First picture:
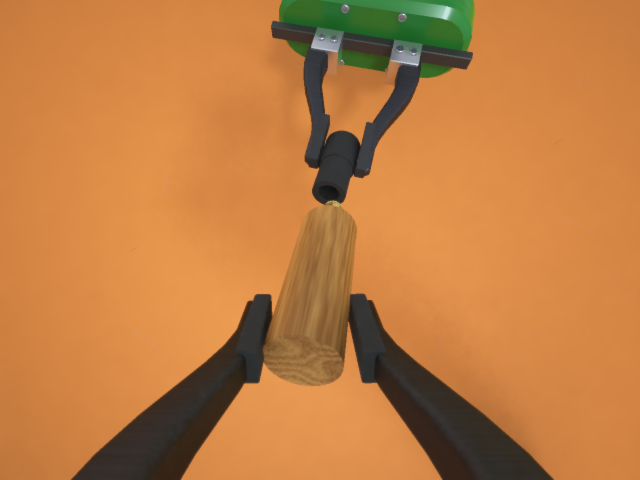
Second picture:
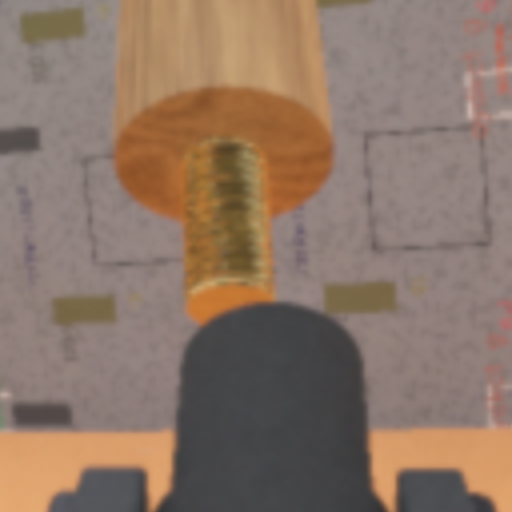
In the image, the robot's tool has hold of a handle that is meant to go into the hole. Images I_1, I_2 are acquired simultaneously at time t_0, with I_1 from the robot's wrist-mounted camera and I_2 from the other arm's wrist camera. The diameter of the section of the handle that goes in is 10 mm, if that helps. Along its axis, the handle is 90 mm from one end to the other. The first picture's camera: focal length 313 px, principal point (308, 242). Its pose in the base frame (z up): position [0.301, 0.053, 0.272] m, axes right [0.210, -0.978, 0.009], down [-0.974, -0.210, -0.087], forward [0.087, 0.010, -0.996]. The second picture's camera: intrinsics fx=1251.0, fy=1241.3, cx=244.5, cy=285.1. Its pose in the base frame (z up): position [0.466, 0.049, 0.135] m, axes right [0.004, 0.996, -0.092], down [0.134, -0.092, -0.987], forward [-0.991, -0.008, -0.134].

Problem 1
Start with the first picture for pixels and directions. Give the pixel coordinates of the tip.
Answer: (333, 208)
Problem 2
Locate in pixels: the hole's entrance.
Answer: (328, 194)
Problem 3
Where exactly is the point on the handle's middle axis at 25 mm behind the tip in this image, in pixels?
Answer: (327, 235)
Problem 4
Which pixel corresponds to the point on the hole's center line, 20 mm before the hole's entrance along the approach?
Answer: (320, 222)
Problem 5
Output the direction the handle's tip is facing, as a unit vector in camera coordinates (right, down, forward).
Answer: [0.16, -0.57, 0.81]
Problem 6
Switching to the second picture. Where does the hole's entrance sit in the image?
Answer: (272, 369)
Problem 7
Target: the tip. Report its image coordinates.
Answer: (230, 307)
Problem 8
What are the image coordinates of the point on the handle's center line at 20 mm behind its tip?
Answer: (224, 162)
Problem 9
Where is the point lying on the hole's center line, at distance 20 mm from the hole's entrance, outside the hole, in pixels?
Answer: (272, 251)
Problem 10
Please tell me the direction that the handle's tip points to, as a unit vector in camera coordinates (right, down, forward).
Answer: [0.04, 0.83, -0.55]
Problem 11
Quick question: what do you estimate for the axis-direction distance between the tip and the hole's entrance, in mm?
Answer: 10
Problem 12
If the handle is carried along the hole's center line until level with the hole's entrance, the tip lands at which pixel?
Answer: (227, 368)
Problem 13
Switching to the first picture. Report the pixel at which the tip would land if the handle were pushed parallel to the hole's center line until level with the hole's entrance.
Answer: (336, 195)
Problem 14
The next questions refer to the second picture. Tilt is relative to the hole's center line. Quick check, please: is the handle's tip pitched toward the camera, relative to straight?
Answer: No
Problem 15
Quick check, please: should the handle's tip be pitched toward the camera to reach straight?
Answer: Yes
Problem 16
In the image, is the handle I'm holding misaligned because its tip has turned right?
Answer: Yes
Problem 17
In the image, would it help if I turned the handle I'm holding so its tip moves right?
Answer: No
